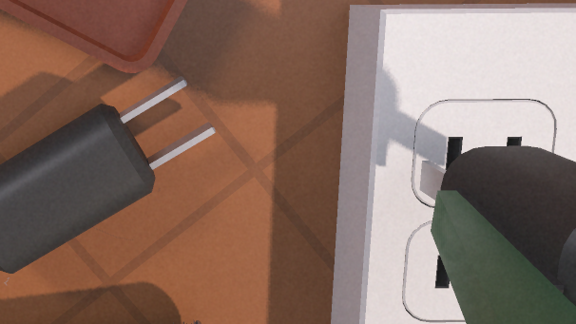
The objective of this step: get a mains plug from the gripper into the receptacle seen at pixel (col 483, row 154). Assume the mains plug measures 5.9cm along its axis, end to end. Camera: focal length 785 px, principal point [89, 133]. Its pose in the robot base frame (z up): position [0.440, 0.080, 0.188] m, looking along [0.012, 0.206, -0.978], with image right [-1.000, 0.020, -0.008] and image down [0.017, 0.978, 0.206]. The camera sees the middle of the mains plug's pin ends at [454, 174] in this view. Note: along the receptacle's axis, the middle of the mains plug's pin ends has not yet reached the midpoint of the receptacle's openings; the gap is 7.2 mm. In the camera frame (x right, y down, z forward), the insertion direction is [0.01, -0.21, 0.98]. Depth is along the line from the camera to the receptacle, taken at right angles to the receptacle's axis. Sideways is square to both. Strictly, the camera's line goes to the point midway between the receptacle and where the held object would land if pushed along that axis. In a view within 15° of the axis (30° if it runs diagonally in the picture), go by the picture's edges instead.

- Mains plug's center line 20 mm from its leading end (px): [502, 202]
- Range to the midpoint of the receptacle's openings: 19.1 cm
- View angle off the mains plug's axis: 28°
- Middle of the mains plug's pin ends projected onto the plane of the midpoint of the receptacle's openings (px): [439, 166]
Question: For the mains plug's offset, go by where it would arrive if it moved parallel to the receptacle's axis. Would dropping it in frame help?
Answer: No
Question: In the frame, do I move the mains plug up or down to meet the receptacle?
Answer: up
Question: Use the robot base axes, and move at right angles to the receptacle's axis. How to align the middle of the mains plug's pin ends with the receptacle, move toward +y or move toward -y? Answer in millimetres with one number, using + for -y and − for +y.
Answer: 2.4
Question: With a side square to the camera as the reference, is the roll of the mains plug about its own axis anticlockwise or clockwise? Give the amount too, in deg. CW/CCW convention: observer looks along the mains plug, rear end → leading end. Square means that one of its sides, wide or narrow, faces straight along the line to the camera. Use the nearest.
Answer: 30° anticlockwise
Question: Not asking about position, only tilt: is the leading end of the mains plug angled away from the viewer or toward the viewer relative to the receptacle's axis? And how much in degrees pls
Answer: 0°
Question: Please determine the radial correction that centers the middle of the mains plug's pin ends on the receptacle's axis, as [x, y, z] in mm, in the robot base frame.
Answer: [-9.3, -2.4, 0.0]
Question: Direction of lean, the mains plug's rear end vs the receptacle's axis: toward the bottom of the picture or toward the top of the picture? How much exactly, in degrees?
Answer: 0°
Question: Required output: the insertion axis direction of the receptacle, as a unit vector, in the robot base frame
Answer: [0.00, 0.00, -1.00]
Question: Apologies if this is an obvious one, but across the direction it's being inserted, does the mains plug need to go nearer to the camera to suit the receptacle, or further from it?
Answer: further
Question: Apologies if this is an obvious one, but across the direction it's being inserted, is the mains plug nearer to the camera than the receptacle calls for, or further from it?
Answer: nearer
